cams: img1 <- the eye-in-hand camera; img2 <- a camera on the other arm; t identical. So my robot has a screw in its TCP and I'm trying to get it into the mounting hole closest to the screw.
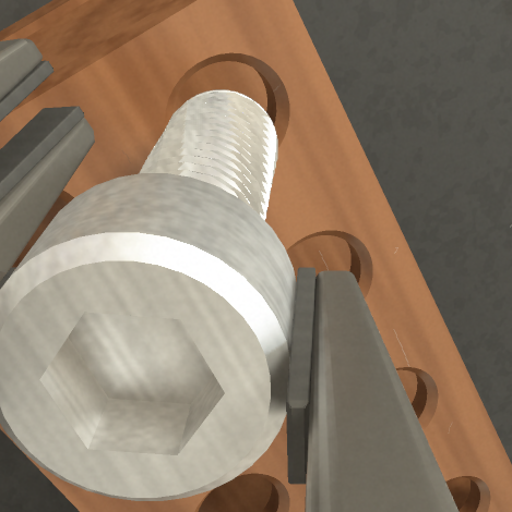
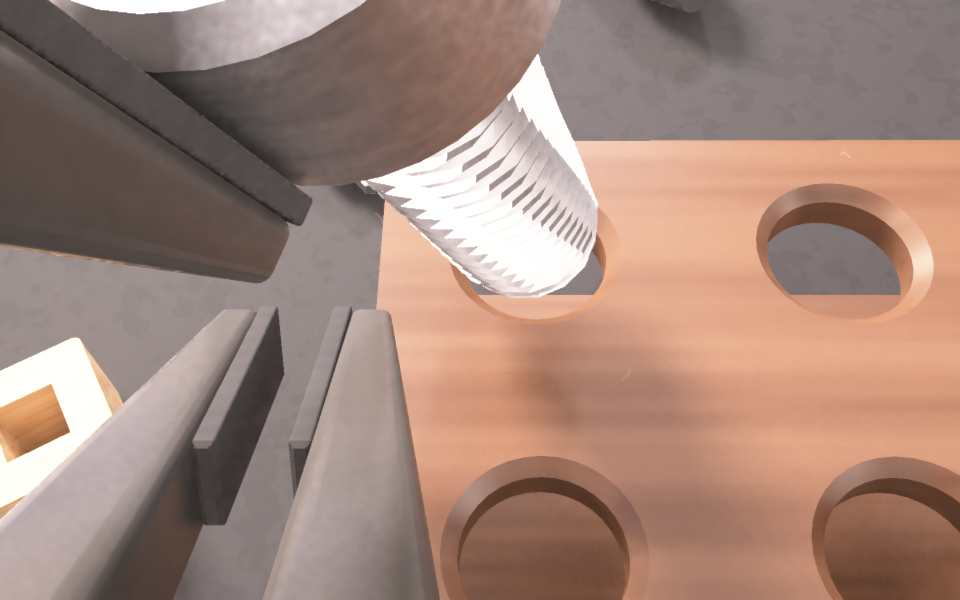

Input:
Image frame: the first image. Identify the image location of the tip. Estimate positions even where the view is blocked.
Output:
(223, 142)
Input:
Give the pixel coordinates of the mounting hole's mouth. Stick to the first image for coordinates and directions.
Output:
(229, 117)
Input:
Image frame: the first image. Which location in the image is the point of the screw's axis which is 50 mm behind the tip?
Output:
(181, 256)
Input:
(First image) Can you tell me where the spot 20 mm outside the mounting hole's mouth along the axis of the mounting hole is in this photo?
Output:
(265, 152)
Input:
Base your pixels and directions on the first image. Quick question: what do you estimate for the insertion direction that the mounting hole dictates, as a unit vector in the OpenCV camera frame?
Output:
[-0.41, -0.42, 0.81]
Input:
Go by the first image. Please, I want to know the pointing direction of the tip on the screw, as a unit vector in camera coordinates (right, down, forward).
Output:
[0.00, -0.41, 0.91]
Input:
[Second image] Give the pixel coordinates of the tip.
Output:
(524, 226)
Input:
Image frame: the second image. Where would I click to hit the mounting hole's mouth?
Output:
(535, 250)
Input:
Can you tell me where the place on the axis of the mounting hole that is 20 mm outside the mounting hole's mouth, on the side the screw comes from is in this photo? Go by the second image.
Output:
(541, 157)
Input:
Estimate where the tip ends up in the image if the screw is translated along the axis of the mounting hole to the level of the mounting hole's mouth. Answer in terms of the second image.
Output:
(522, 276)
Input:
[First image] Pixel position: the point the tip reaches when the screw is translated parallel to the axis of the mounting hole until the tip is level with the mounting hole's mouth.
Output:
(204, 122)
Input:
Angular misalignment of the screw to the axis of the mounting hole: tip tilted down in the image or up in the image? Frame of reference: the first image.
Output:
down
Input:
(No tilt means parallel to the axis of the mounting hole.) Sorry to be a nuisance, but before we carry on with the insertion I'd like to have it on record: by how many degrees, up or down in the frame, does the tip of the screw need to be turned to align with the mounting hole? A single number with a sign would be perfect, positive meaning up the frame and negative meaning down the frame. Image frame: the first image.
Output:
+4°
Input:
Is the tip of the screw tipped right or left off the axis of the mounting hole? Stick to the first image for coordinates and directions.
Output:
right
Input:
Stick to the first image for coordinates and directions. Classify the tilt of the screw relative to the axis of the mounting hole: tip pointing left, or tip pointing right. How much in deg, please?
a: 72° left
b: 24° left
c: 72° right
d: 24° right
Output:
d
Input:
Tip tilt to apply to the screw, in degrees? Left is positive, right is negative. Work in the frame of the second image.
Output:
+12°
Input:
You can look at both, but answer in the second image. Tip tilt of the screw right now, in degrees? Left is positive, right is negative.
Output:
-12°
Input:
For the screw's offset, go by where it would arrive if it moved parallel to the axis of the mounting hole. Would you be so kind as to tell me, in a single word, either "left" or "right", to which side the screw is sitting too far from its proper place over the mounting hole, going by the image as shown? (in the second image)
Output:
left
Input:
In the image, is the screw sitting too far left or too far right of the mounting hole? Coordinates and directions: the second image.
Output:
Left
